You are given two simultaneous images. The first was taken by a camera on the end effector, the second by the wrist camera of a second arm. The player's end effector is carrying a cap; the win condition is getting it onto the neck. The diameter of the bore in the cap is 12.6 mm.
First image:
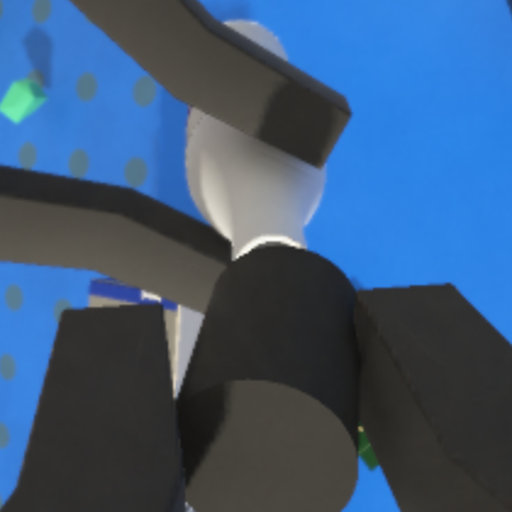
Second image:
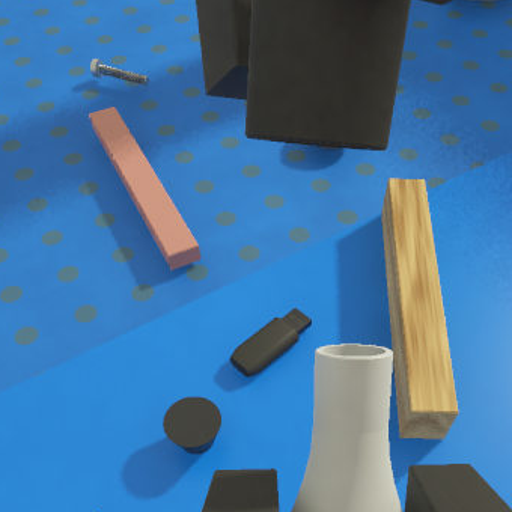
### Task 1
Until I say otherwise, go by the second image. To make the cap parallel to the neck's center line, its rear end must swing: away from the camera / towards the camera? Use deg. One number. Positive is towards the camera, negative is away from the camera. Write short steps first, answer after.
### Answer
If it were straight, the cap would be seen about 99° from end-on
It's seen about 91° from end-on
Its rear end leans 99 - 91 = 8° towards the camera, so its leading end points away from the camera
So: -8
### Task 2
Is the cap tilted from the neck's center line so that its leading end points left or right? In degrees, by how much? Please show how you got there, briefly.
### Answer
Leading end at (315, 144)
10 mm back along its center line: (326, 39)
If it were straight, that would be at (317, 42)
The difference has a component of 10.0 px right
At about 9.26 px/mm, that's 10.0 / 9.26 = 1.1 mm
Its rear end leans asin(1.1 / 10) = 6° that way, so its leading end points left
So: left, 6°
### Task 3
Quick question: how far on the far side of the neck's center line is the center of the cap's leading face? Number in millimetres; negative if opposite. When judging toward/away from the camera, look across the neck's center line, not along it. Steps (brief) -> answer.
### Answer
The second image: leading end at (315, 144), neck at (353, 350)
The first image: leading end at (284, 311), neck at (272, 269)
Let g be the gap along the axis, d the offset away from the second image's camera, and s the offset to the right in the second image
s ≈ -5.5 mm
In the second image it looks 23.5 mm out along the axis: 0.98 g + 0.18 d + 0.01 s = 23.5
In the first image it looks 0.5 mm across the axis (right is positive): 0.72 d - 0.69 s = 0.5
Solving: g = 24.9 mm, d = -4.6 mm
So: -4.6
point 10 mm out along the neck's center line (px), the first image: (278, 304)
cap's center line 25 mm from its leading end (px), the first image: (259, 458)
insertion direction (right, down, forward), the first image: [0.03, -0.39, 0.92]
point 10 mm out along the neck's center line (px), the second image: (356, 274)
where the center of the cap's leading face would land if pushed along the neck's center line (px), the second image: (312, 356)
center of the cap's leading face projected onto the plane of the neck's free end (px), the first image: (268, 222)
